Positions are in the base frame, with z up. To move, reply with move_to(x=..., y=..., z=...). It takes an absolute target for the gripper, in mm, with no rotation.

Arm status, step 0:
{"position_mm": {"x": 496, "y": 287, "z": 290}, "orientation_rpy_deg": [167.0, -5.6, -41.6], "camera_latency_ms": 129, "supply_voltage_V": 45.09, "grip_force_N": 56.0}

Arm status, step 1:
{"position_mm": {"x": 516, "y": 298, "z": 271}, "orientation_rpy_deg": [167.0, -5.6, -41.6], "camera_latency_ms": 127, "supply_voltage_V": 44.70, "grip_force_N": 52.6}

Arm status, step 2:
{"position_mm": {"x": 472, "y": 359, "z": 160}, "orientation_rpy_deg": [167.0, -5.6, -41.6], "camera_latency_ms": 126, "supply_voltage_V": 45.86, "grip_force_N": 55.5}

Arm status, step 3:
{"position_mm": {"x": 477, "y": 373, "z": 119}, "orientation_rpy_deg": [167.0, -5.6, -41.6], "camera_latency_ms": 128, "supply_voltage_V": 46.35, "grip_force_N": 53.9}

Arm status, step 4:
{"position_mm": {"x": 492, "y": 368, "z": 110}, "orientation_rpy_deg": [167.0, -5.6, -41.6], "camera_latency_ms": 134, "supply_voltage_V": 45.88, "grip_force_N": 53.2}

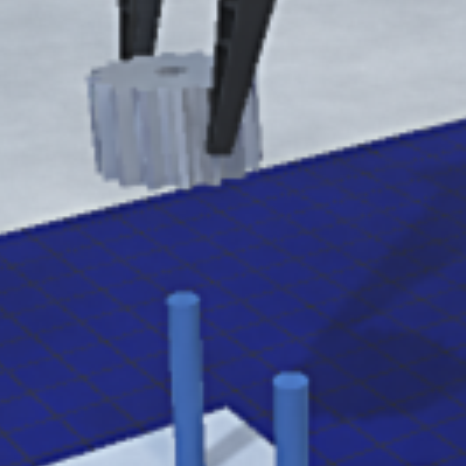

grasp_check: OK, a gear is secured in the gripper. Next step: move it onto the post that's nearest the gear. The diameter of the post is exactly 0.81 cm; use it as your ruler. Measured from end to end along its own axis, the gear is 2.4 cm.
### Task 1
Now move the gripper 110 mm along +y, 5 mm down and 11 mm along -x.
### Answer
move_to(x=481, y=478, z=105)

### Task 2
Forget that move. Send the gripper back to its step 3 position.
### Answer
move_to(x=477, y=373, z=119)

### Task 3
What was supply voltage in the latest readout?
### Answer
45.88 V
